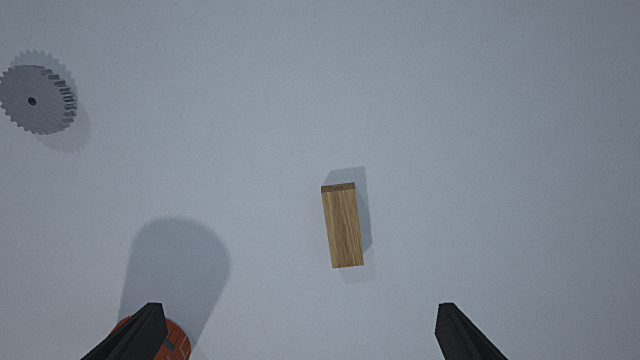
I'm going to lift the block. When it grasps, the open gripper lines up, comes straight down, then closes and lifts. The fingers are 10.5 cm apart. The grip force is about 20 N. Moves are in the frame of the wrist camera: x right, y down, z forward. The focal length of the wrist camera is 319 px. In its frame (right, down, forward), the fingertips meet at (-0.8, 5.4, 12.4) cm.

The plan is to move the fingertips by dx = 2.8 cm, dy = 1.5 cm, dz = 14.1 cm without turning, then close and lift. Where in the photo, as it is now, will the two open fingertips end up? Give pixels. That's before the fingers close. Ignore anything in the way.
(281, 262) and (407, 262)

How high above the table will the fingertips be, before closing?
0.7 cm

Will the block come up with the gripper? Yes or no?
Yes

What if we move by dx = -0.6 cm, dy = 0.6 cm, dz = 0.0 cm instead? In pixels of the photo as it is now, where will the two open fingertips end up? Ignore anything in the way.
(151, 332) and (421, 332)

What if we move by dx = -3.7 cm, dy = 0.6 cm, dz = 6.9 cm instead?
(159, 277) and (332, 277)
